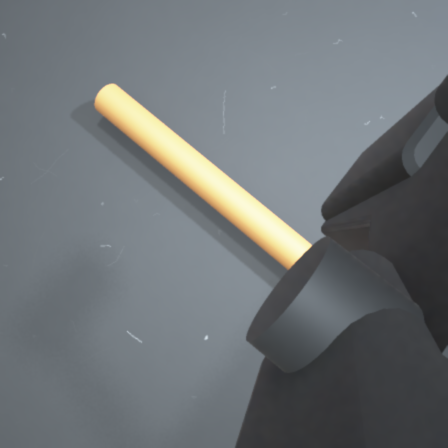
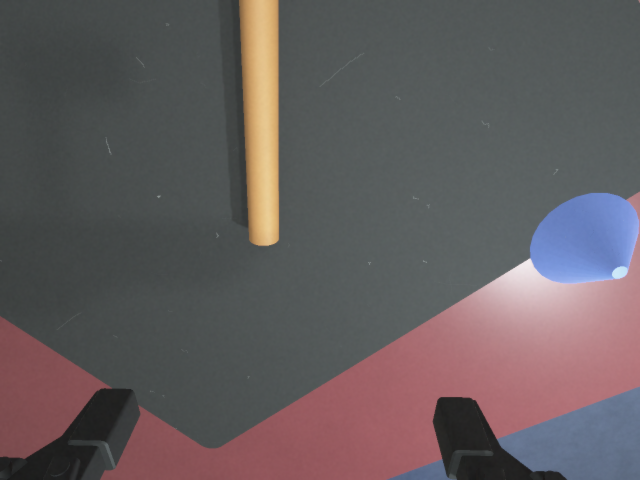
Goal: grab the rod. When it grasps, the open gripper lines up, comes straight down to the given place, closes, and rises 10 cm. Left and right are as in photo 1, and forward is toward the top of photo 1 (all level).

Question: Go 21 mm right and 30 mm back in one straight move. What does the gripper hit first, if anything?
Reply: Nothing
